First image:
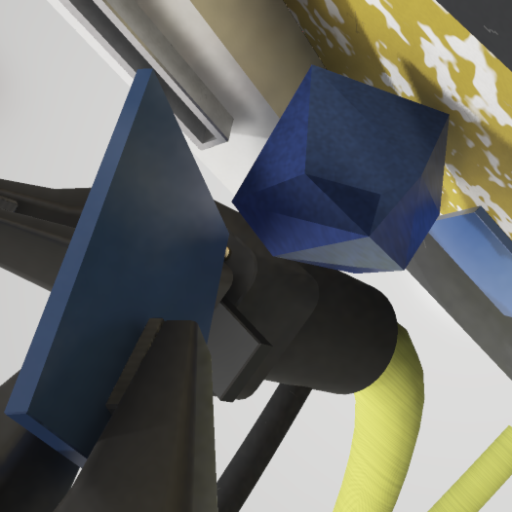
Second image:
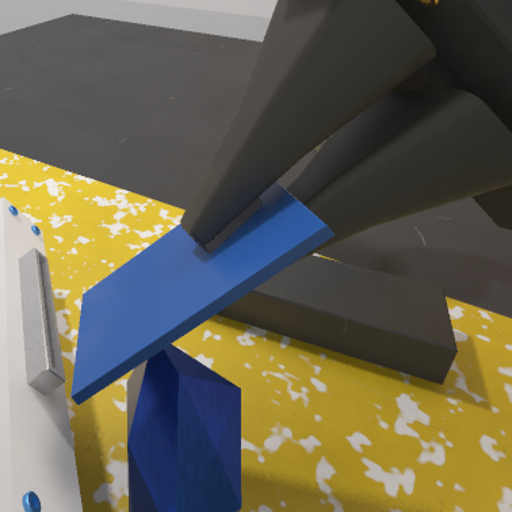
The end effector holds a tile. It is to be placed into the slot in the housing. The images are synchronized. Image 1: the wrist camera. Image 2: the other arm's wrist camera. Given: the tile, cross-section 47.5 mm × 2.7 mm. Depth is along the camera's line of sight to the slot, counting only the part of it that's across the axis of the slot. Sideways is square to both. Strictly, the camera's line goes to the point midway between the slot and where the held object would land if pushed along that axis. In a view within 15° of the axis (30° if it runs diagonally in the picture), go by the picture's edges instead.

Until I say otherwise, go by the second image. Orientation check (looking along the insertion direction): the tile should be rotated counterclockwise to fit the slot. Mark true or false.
True
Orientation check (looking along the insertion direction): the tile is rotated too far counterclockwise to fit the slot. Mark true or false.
False
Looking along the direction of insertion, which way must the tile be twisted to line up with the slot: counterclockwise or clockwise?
counterclockwise
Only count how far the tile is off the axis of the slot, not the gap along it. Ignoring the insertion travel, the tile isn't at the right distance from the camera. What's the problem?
It's too close to the camera.
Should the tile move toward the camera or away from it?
away
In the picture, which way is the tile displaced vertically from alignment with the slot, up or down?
Down
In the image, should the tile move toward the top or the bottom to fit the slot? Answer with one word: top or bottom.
top
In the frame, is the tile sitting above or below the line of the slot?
Below
